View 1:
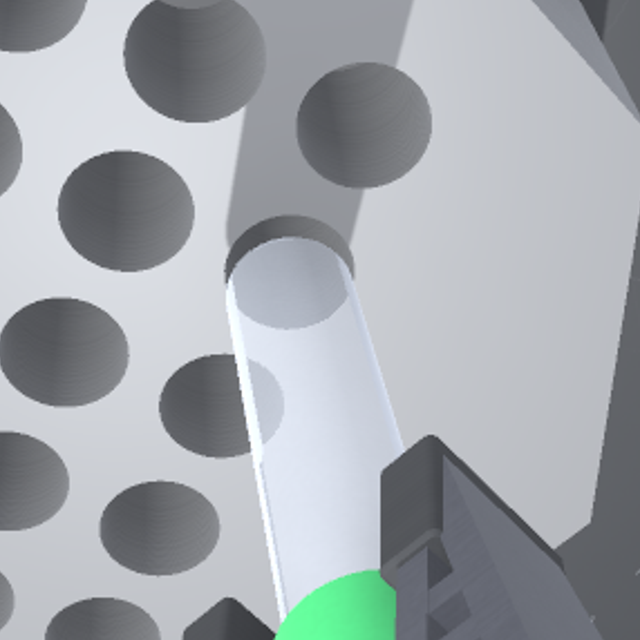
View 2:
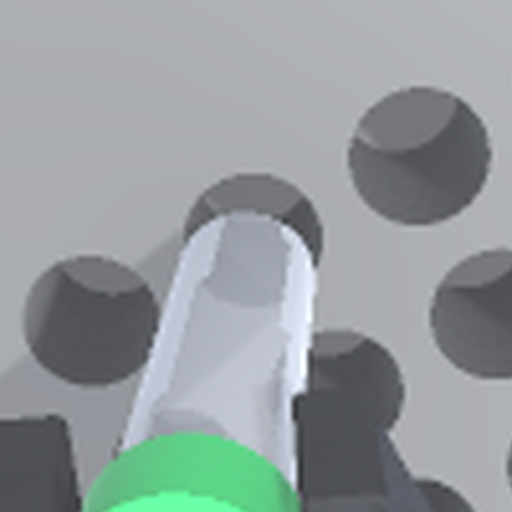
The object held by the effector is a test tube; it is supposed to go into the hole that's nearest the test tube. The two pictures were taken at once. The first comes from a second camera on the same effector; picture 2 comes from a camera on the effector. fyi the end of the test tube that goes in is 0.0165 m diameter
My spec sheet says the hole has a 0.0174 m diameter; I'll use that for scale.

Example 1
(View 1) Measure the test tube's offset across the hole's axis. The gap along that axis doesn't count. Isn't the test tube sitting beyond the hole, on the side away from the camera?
No

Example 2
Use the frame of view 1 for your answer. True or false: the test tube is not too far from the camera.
True

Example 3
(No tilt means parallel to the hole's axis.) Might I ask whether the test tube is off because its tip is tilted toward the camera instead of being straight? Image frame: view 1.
No

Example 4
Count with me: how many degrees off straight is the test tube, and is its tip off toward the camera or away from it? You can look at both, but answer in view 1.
2 degrees, away from the camera.

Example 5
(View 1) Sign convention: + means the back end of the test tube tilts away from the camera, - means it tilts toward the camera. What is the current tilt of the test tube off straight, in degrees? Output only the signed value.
-2

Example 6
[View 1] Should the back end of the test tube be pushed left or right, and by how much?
Left, 3°

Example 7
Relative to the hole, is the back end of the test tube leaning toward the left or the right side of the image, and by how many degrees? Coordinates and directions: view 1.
Toward the right side, 3 degrees

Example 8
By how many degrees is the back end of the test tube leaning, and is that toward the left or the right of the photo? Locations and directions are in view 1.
3°, toward the right.
